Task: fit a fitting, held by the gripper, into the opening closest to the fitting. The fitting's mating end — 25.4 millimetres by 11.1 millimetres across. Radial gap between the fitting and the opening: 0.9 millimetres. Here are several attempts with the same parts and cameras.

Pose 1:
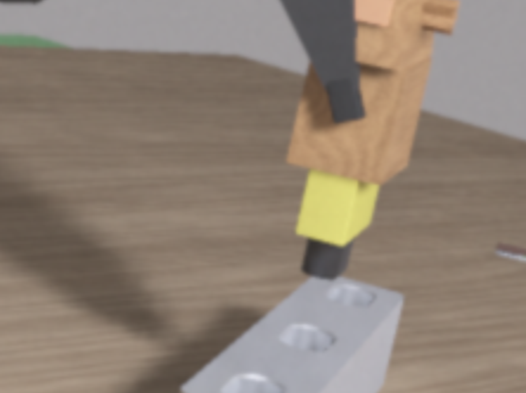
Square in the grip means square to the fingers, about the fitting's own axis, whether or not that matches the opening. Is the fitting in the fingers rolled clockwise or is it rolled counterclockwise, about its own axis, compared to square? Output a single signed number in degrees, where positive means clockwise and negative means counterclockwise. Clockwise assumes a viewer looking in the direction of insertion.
0

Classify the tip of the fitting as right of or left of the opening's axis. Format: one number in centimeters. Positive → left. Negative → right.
0.00

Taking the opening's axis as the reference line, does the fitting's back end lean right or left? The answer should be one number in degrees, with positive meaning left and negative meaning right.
0

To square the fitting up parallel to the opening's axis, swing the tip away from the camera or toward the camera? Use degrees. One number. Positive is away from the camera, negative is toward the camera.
0

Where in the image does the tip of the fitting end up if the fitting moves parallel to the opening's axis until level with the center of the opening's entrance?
(308, 337)

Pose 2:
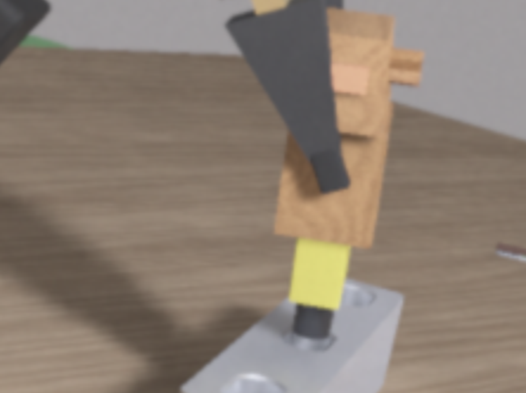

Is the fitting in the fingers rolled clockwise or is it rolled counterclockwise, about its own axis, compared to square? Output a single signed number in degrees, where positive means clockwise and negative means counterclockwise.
0

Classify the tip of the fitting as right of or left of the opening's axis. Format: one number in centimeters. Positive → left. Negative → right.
-0.05

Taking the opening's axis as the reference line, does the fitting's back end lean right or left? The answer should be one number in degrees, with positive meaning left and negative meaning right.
5

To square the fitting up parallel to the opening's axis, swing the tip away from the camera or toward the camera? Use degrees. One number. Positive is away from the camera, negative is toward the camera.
-4

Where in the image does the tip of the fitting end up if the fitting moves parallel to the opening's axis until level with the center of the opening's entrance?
(309, 339)

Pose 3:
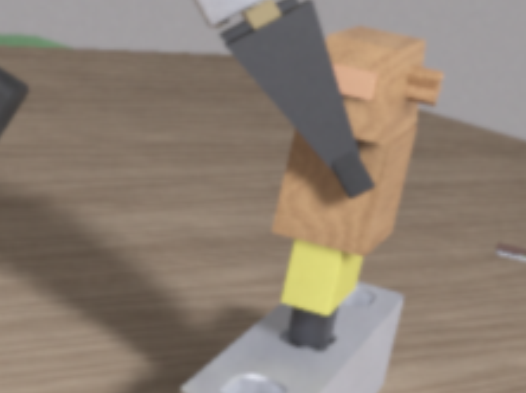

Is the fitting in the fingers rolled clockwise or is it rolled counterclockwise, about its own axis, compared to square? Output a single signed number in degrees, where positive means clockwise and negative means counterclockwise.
16

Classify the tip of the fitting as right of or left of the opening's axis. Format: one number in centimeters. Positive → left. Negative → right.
-0.02

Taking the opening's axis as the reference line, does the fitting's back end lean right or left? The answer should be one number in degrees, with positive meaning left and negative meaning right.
0

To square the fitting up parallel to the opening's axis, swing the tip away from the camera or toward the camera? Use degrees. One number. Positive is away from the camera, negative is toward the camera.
0

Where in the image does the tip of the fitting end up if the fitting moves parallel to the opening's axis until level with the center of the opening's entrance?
(308, 337)

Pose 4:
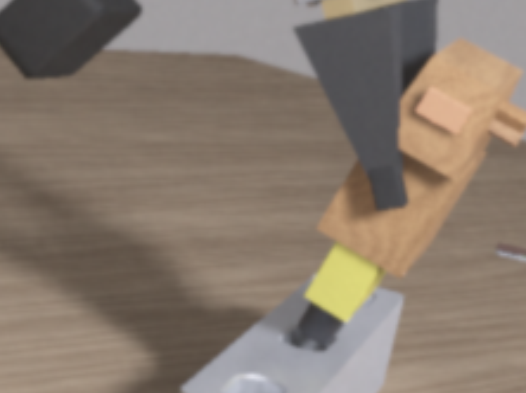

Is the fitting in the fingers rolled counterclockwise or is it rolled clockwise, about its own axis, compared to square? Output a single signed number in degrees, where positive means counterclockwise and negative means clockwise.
0

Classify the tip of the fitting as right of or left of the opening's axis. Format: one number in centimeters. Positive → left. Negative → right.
-0.23

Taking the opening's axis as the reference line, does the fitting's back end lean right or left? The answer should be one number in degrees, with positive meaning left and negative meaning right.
-16

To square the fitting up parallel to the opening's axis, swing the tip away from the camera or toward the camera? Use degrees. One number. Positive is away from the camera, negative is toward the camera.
-5

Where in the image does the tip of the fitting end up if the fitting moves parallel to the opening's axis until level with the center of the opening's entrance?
(315, 339)

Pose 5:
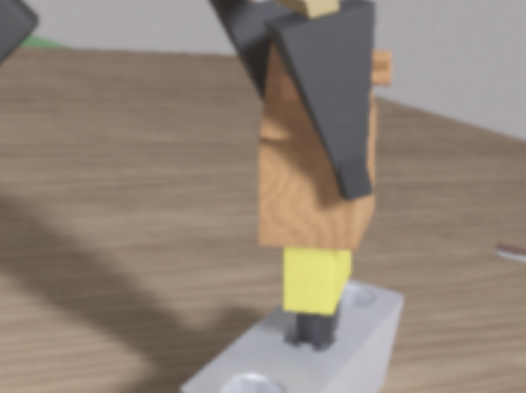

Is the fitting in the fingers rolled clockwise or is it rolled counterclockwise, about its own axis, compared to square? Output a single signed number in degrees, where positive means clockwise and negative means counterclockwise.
25

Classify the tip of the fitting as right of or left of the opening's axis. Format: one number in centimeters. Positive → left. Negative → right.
-0.23

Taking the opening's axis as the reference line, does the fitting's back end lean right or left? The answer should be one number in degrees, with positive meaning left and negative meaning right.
11

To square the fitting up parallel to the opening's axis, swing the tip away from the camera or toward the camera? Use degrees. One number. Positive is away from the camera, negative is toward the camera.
-5

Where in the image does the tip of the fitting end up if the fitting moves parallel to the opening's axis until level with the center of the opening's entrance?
(316, 337)

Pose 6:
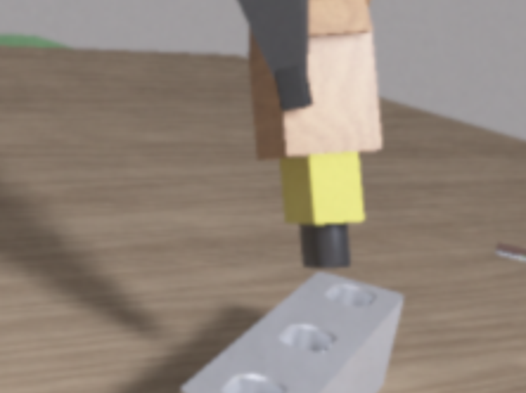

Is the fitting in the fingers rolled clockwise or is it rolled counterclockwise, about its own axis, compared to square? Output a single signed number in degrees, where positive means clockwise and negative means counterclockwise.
-26

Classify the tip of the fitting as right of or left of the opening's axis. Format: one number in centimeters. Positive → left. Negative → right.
-0.06

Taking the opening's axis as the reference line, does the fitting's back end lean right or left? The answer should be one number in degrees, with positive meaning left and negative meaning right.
17

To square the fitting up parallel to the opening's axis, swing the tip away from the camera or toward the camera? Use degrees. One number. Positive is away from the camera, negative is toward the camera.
11

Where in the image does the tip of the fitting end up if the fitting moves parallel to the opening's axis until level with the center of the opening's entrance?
(309, 342)

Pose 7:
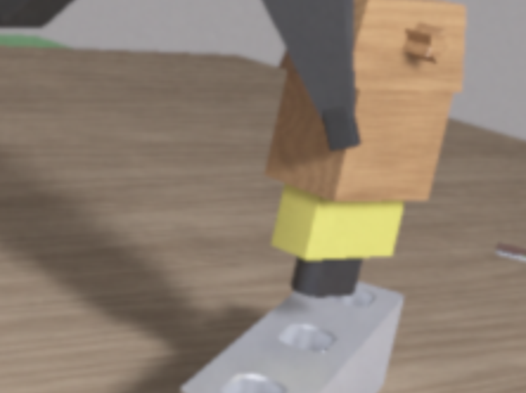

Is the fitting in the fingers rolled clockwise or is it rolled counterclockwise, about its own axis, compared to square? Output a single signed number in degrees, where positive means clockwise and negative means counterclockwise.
27

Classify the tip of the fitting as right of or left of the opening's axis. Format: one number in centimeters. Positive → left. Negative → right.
-0.10

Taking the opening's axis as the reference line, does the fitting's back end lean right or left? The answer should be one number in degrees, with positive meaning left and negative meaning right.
0

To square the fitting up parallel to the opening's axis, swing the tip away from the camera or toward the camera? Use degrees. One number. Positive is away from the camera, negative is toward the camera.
0

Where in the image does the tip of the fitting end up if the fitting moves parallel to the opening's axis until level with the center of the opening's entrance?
(313, 328)

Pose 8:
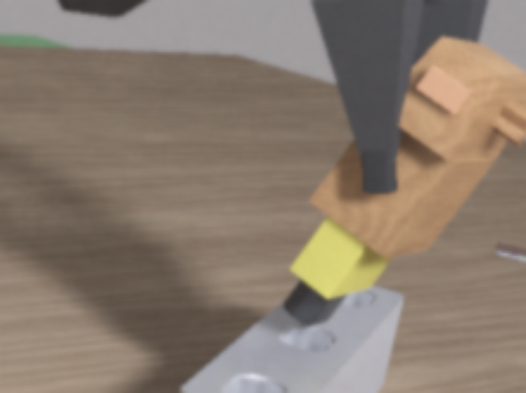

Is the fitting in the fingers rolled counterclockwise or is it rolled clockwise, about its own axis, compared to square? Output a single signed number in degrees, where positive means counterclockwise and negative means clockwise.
-1

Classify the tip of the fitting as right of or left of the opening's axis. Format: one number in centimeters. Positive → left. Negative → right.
0.26

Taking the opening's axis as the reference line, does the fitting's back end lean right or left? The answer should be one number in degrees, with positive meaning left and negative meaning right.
-22

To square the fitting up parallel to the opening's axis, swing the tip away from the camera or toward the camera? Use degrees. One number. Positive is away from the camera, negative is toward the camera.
-2

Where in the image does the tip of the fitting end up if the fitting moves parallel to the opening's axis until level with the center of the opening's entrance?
(299, 335)
